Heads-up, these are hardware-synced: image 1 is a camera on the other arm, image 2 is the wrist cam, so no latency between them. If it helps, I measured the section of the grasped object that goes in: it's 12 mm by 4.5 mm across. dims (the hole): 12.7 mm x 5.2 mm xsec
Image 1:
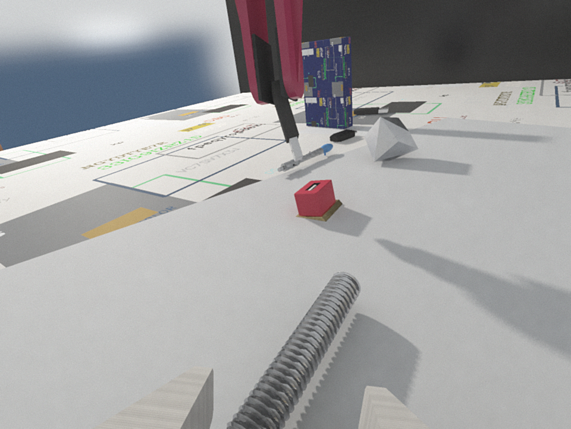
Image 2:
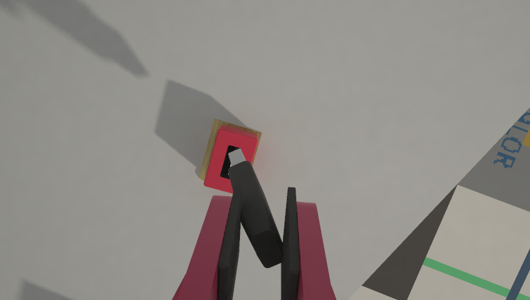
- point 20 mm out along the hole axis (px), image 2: [228, 172]
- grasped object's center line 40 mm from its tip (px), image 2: [263, 236]
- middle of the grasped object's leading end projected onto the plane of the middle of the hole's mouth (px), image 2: [241, 156]
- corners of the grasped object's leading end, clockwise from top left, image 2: [227, 153], [240, 147], [253, 176], [240, 181]
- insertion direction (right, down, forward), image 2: [-0.03, -0.15, 0.99]
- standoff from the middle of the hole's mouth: 19 mm
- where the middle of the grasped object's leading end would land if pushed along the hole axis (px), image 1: [305, 188]
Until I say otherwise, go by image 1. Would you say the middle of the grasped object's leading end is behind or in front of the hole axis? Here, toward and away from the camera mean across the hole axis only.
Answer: in front
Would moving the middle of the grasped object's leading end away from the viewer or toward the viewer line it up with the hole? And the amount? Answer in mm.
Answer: away, 1 mm
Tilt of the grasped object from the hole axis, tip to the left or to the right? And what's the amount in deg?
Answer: right, 5°
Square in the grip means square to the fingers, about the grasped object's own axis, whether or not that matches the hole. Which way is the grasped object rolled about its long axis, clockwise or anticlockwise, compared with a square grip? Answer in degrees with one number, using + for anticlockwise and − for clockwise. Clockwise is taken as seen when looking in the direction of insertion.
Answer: 24
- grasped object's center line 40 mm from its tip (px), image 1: [278, 93]
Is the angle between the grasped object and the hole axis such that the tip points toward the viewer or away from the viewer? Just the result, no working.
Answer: toward
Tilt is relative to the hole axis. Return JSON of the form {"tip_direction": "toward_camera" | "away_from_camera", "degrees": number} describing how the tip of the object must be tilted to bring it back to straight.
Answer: {"tip_direction": "away_from_camera", "degrees": 20}
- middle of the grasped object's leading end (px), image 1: [298, 159]
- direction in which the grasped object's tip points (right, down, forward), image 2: [-0.19, -0.44, 0.88]
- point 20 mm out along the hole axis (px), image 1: [306, 154]
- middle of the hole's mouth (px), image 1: [313, 186]
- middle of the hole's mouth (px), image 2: [230, 162]
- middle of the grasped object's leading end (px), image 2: [240, 164]
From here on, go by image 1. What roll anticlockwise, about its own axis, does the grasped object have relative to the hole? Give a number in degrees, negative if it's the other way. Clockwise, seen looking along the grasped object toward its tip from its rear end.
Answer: 38
